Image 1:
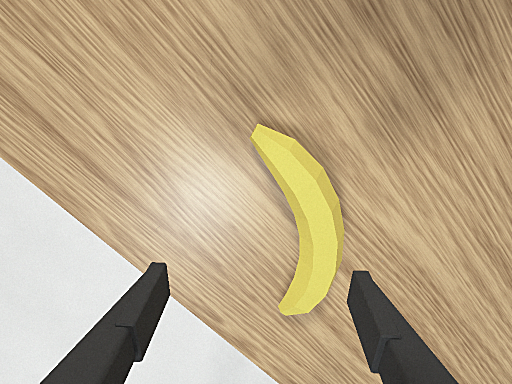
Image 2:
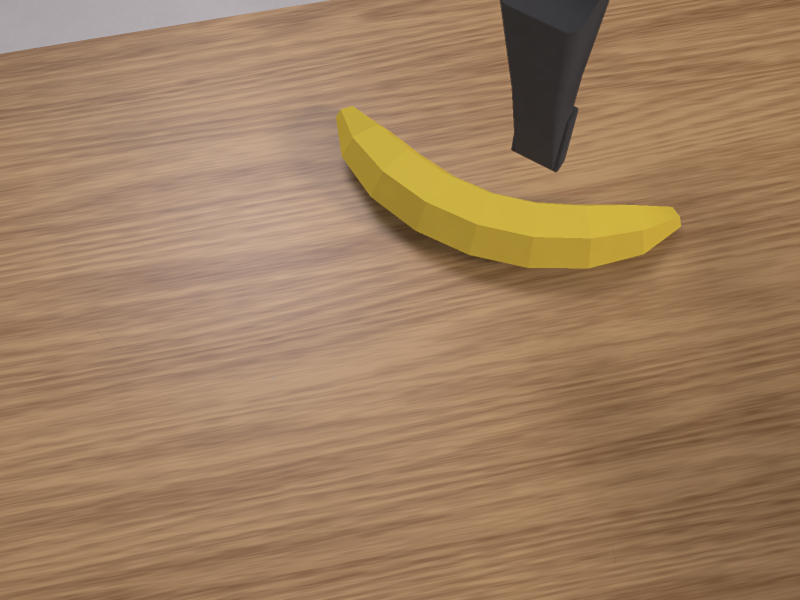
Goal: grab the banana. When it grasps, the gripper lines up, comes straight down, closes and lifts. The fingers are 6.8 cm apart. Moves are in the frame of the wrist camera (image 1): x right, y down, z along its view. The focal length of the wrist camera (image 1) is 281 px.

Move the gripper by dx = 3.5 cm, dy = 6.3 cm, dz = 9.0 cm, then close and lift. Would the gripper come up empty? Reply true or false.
true
